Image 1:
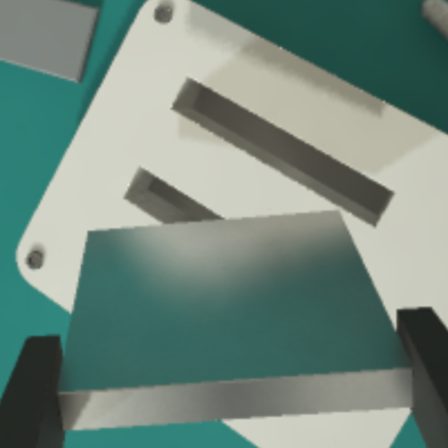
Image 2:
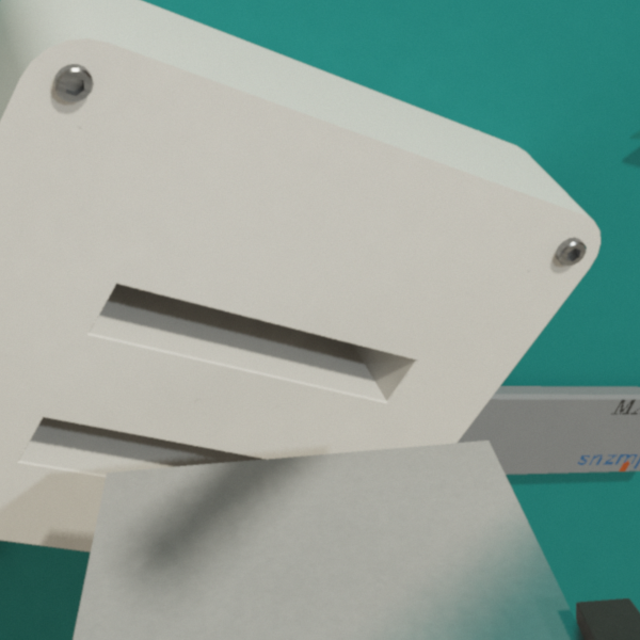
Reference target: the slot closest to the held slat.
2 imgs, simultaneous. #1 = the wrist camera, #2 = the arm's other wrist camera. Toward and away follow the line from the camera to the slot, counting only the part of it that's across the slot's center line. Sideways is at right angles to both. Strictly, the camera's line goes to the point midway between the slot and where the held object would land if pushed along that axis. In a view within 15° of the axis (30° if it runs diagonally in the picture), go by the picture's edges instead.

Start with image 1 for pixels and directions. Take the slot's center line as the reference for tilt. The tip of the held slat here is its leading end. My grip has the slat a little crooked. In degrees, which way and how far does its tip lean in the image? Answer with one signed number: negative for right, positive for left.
16°
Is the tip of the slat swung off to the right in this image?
No.
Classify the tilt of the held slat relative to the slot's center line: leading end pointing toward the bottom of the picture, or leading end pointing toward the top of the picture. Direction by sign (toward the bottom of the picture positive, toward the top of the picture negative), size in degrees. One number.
-19
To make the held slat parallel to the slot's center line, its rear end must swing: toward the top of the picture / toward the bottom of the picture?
up
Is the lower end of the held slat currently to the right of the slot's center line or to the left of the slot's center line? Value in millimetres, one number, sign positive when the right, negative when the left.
+1.9
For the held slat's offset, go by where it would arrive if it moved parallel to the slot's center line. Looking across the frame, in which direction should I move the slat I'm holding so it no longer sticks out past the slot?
To the left.
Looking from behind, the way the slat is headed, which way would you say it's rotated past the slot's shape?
Counterclockwise.
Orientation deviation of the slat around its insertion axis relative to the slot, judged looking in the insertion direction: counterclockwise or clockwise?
counterclockwise
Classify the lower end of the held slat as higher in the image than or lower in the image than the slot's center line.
higher
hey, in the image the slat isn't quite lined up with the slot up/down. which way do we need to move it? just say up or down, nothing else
down
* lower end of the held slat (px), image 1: [213, 234]
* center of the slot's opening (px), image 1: [225, 241]
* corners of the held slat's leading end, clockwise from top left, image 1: [87, 230], [338, 209], [339, 239], [92, 259]
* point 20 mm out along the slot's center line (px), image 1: [202, 258]
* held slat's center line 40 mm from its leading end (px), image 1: [231, 379]
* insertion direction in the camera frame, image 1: [0.33, 0.05, 0.94]
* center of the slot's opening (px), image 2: [263, 348]
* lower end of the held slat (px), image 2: [297, 478]
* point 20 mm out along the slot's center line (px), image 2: [316, 454]
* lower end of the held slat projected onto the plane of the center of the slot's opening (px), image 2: [249, 375]
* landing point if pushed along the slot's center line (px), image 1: [234, 220]
